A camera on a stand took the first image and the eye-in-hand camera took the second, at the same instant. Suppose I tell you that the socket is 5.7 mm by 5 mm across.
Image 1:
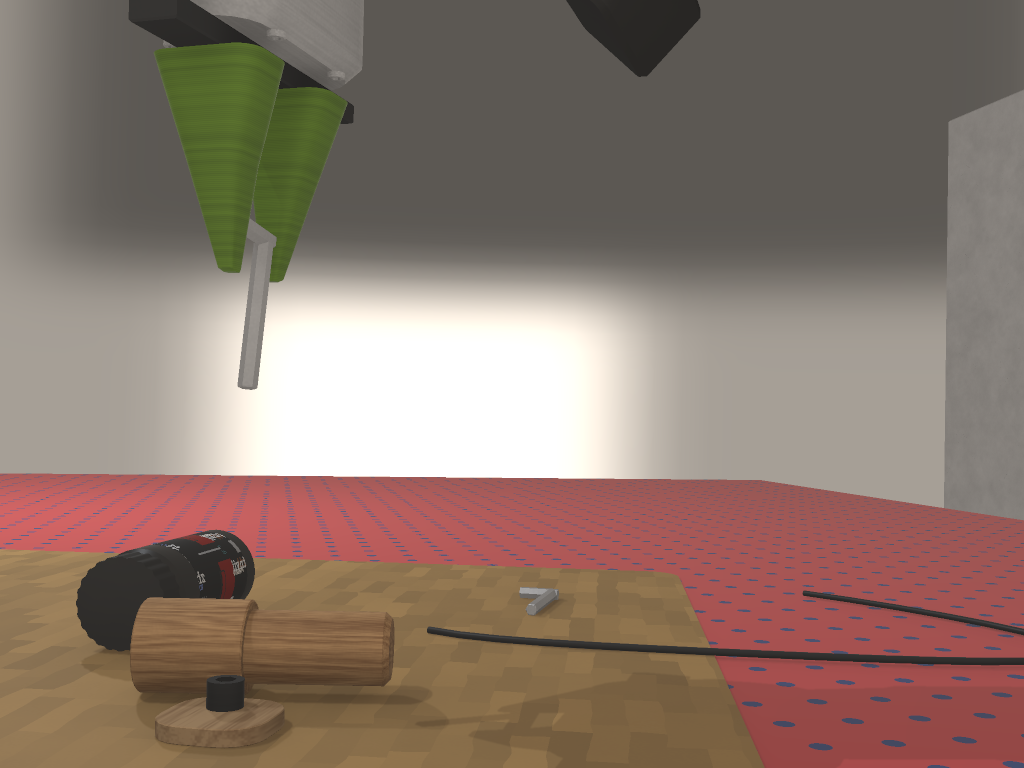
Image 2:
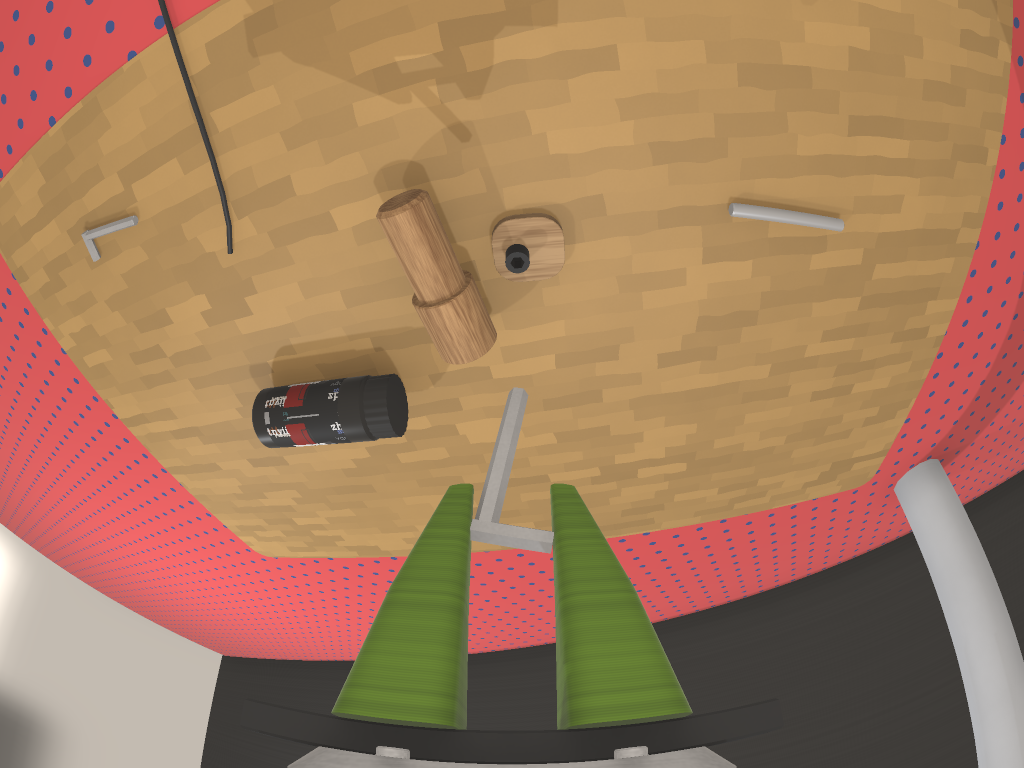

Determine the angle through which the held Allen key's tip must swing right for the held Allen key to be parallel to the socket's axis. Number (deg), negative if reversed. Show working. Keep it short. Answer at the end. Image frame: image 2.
Tip at (518, 393)
30 mm back along its center line: (495, 487)
If it were straight, that would be at (520, 488)
The difference has a component of 25.0 px left
At about 4.49 px/mm, that's 25.0 / 4.49 = 5.6 mm
Its rear end leans asin(5.6 / 30) = 11° that way, so its tip points right
=> -11
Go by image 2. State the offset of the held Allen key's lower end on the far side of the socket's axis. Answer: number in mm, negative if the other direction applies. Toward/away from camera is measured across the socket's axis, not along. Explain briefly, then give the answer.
Image 2: tip at (518, 393), socket at (517, 262)
Image 1: tip at (247, 388), socket at (225, 679)
Let g be the gap along the axis, d the offset away from image 2's camera, and s the offset to the right in image 2
s ≈ -0.3 mm
In image 2 it looks 33.9 mm out along the axis: 0.48 g + 0.87 d = 33.9
In image 1 it looks 74.3 mm out along the axis: 0.97 g + 0.12 d - 0.2 s = 74.3
Solving: g = 77.0 mm, d = -3.5 mm
=> -3.5
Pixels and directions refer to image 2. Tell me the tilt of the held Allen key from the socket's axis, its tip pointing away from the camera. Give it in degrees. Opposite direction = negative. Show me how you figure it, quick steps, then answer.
If it were straight, the held Allen key would be seen about 45° from end-on
It's seen about 46° from end-on
Its rear end leans 46 - 45 = 1° farther from the camera, so its tip points closer to the camera
=> -1
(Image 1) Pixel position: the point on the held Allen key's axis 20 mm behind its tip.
(255, 315)
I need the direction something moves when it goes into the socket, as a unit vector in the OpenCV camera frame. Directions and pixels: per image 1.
[-0.02, 1.00, -0.02]
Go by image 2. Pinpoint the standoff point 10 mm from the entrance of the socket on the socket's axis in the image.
(517, 275)
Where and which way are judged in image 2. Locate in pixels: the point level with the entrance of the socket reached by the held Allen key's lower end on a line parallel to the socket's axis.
(516, 254)
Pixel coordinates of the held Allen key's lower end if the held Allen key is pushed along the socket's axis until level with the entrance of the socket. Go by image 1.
(239, 680)
